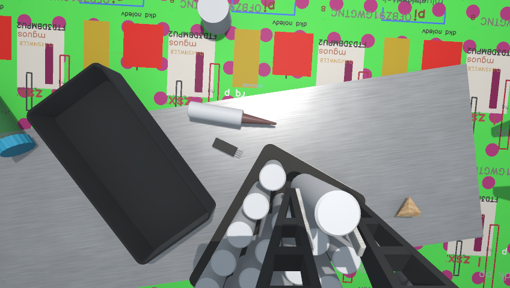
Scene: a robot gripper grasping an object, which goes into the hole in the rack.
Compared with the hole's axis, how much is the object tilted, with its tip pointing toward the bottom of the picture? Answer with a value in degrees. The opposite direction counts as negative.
+0.1
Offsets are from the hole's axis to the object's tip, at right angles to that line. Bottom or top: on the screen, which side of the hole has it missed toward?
top
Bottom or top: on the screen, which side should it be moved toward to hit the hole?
bottom
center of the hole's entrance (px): (294, 181)
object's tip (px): (293, 179)
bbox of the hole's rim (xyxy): [284, 171, 304, 191]
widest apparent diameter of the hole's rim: 21 px
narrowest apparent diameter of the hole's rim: 20 px
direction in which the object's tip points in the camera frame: [0.00, 0.01, 1.00]
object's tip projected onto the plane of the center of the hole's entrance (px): (292, 175)
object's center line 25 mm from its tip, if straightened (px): (296, 184)
